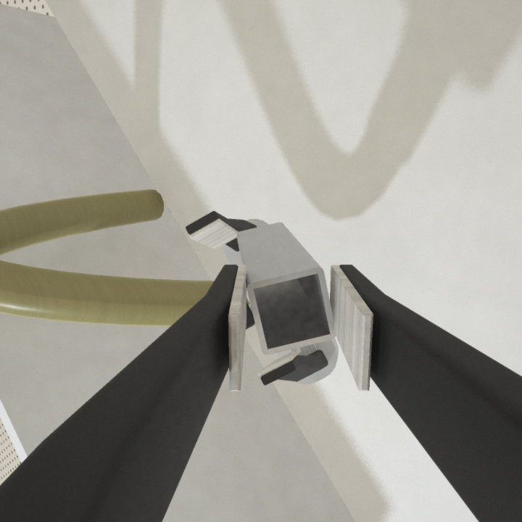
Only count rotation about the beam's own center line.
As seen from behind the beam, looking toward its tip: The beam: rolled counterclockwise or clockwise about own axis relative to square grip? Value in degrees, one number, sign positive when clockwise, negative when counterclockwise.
-13
